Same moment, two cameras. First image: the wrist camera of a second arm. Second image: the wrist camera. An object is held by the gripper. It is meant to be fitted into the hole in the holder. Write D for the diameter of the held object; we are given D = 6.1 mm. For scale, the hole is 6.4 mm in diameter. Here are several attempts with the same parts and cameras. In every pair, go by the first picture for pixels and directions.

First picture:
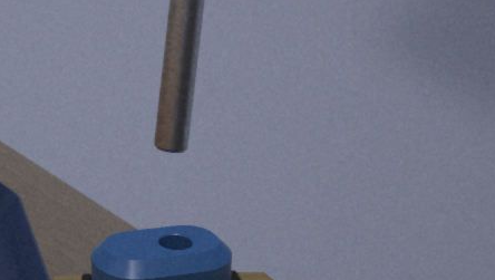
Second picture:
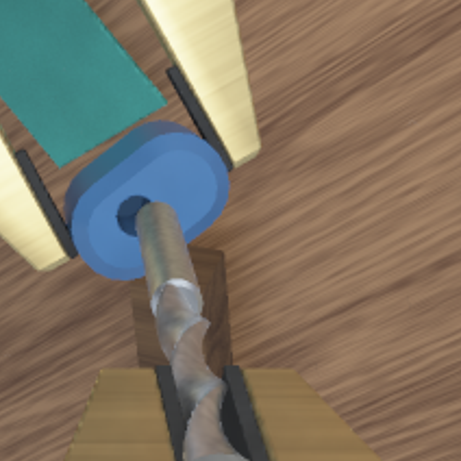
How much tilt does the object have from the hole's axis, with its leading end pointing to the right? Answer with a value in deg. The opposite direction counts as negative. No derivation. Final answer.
-6
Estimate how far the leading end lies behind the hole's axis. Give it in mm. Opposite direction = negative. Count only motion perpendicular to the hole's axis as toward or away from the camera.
-3.0
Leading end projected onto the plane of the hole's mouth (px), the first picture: x=169, y=248
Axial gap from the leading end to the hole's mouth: 19.3 mm

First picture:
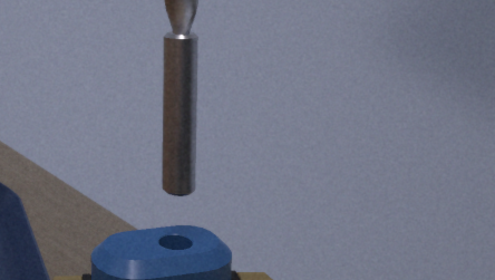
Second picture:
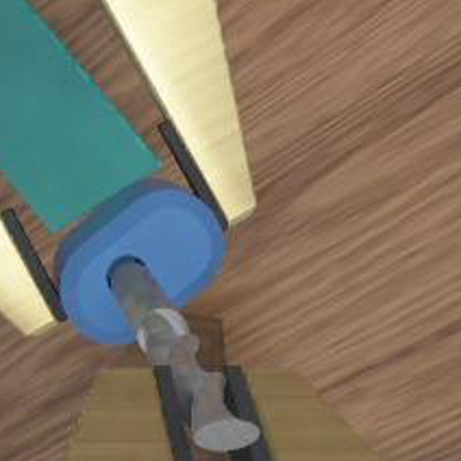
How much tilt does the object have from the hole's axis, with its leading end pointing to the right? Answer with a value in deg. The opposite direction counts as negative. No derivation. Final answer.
0
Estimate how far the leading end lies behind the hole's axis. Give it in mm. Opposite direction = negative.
-1.4
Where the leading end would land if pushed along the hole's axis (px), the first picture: x=178, y=245
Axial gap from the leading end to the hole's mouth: 10.8 mm

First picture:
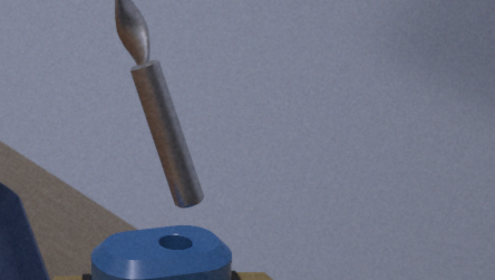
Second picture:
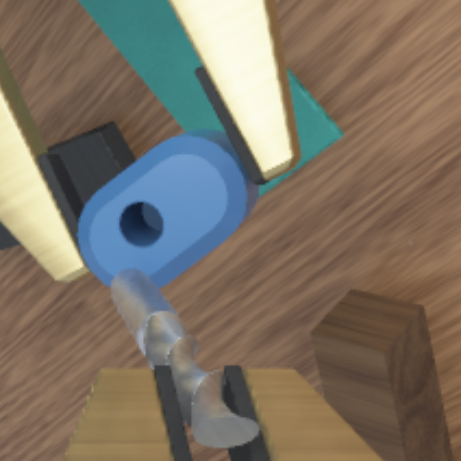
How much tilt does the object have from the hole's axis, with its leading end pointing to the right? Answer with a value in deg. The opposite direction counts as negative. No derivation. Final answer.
19
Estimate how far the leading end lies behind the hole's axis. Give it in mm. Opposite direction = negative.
8.0
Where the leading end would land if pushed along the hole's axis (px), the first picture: x=190, y=224
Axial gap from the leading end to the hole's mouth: 4.5 mm
